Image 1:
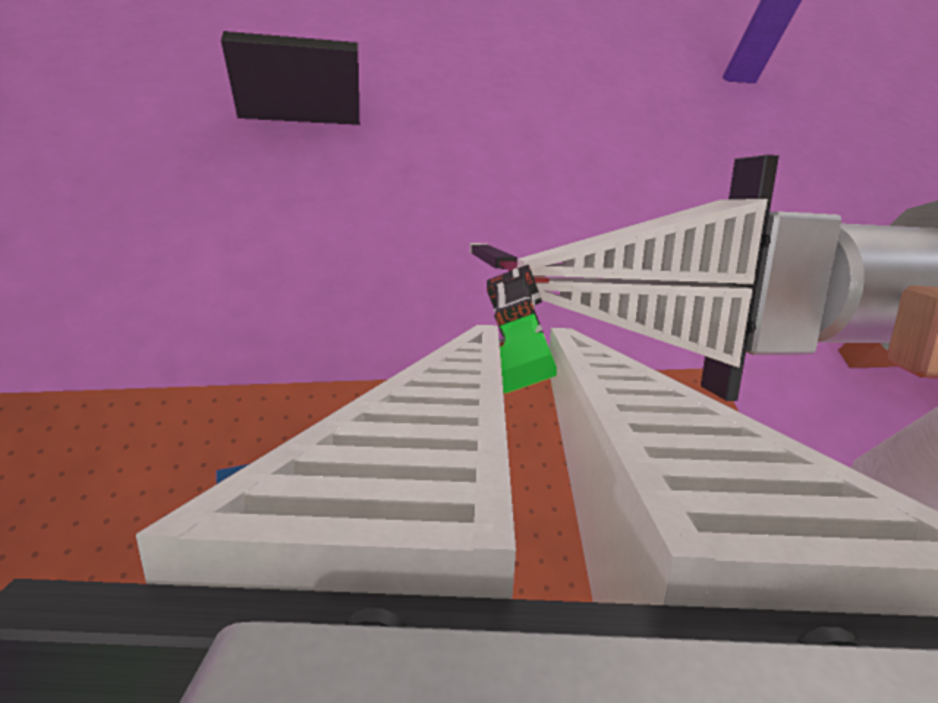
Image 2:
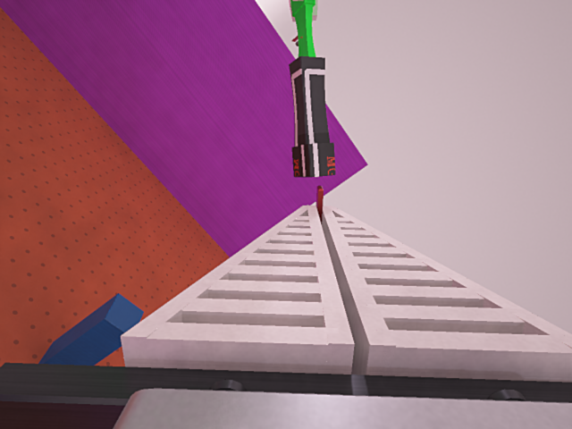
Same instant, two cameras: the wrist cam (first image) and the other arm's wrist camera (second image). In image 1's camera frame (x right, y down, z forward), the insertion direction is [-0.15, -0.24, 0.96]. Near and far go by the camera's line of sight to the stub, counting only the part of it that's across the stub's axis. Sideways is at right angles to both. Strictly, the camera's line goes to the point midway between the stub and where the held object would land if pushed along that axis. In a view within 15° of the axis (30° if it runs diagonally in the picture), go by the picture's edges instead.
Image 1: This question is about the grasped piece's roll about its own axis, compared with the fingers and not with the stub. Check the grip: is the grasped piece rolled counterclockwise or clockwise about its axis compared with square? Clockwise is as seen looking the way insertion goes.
counterclockwise
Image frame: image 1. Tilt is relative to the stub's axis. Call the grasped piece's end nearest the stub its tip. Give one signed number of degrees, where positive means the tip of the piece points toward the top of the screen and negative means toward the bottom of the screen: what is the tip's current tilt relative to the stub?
10
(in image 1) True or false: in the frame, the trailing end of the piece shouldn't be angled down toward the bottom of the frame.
True
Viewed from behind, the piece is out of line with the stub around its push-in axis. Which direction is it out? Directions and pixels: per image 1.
Counterclockwise
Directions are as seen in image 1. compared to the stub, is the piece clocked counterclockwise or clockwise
counterclockwise
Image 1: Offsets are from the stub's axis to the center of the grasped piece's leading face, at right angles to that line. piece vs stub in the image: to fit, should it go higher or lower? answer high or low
high
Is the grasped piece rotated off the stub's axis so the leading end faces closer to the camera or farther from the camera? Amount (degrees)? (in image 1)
farther, 6 degrees
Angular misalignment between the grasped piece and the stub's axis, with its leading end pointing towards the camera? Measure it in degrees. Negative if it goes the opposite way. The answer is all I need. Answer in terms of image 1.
-6
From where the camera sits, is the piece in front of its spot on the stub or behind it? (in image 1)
in front
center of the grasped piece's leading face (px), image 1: [512, 286]
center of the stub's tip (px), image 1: [540, 281]
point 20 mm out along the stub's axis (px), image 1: [556, 289]
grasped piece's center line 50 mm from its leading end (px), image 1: [520, 332]
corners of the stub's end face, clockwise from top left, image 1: [533, 279], [548, 279], [548, 282], [532, 282]
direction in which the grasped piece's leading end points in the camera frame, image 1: [0.02, -0.34, 0.94]
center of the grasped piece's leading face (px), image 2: [314, 176]
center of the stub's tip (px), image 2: [320, 187]
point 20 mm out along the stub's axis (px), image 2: [323, 132]
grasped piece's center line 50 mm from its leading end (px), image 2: [305, 44]
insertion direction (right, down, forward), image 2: [-0.03, 0.96, 0.29]
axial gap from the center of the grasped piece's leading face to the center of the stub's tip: 2 mm
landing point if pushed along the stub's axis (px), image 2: [313, 181]
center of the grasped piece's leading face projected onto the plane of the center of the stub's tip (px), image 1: [511, 285]
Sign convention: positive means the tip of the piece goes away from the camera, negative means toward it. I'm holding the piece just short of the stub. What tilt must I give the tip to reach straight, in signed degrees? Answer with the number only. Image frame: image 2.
9
